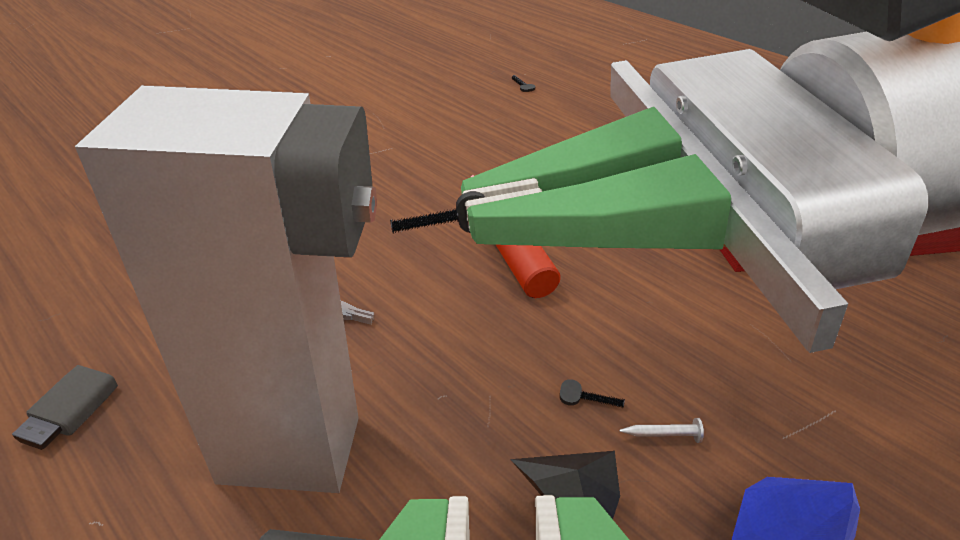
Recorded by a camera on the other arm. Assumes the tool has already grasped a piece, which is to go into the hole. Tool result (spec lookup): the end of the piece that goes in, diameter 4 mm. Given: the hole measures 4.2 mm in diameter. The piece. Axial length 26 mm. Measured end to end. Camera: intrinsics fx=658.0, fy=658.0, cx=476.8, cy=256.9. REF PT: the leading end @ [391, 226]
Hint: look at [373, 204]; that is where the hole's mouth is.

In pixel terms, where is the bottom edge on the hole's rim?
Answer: [372, 212]
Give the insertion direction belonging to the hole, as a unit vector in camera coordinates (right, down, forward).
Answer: [-1.00, -0.06, 0.04]
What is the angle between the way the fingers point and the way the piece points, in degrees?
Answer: 0.0°
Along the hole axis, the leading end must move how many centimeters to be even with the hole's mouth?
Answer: 0.5 cm
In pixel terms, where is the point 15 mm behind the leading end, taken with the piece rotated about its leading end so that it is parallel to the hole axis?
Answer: [448, 229]
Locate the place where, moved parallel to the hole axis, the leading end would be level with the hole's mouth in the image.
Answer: [373, 225]
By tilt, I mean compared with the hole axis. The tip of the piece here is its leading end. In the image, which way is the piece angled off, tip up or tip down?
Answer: Tip down
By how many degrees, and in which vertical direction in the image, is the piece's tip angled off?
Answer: 13.4° down
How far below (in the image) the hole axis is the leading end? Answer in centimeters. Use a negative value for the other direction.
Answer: 0.6
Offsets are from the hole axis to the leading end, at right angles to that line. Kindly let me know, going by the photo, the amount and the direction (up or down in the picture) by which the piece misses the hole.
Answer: Down, 6 mm
